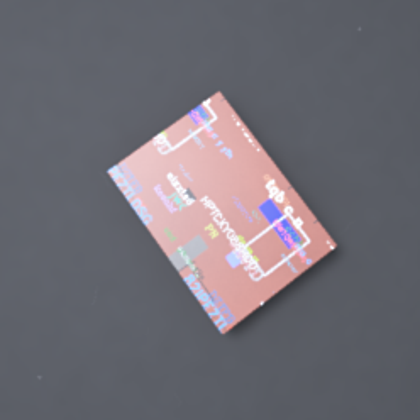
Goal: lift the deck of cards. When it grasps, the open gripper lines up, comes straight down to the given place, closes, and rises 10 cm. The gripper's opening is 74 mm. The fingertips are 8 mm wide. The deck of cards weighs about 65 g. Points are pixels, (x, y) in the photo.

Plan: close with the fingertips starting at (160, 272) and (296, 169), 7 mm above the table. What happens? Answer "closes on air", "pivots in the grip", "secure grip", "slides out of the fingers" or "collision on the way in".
secure grip
